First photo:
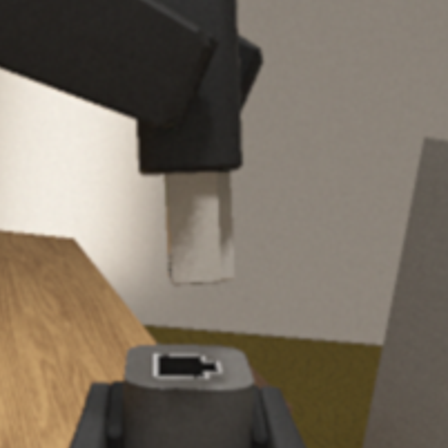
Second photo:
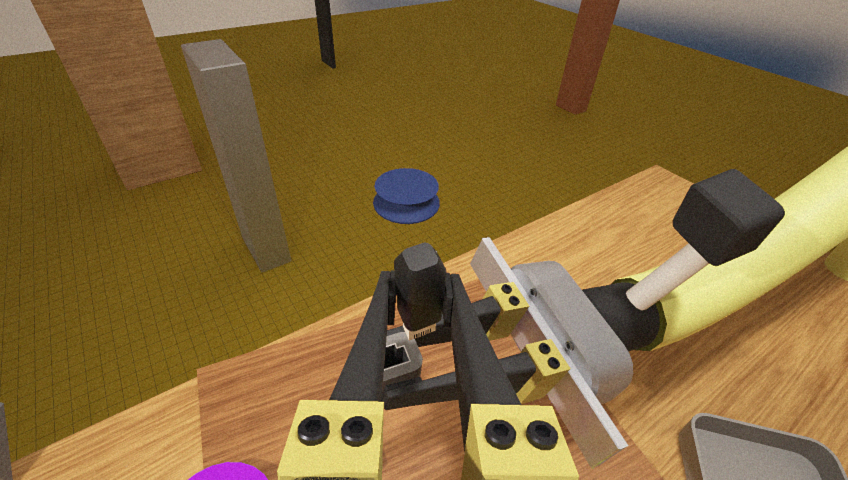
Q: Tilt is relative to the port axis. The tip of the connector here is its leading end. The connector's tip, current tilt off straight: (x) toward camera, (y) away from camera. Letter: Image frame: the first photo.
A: x
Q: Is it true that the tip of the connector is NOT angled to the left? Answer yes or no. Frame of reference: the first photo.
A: yes
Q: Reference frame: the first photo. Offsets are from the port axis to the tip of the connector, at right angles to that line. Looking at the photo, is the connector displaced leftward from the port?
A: No
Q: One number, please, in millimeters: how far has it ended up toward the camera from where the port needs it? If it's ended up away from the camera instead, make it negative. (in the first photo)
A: +11 mm
